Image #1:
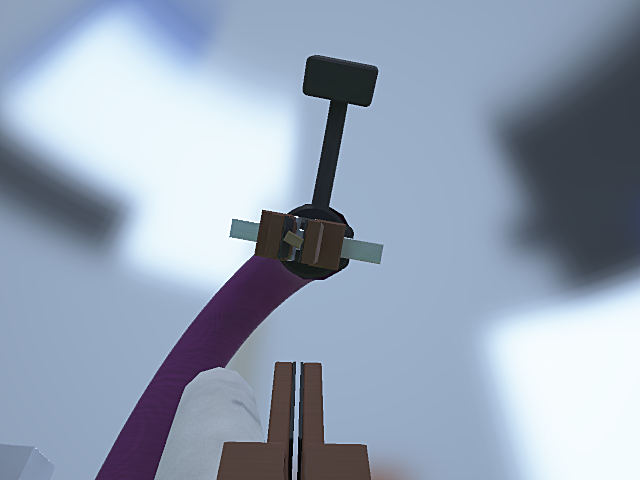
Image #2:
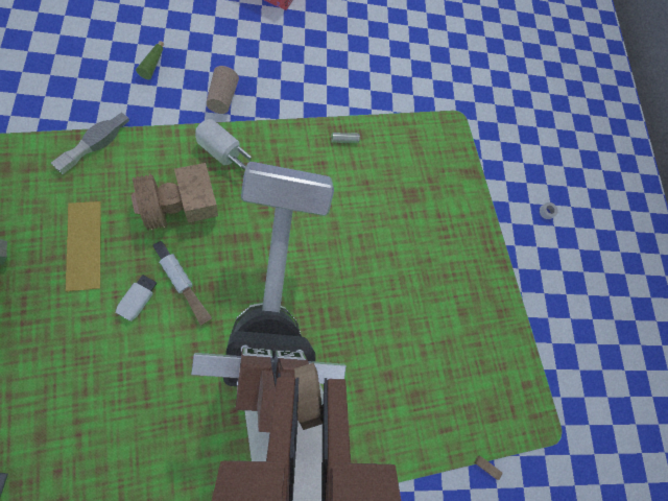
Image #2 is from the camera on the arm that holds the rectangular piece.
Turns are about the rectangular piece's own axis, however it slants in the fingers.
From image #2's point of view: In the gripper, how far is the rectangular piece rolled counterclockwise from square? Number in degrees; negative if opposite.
20

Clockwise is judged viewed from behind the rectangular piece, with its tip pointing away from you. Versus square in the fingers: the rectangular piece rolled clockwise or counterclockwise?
Counterclockwise

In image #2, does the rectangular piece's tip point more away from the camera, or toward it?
Away

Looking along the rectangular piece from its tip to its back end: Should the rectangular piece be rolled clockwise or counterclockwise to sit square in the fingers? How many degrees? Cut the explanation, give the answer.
Counterclockwise, 20°

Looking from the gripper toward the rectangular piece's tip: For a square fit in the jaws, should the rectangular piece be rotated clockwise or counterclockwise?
Clockwise
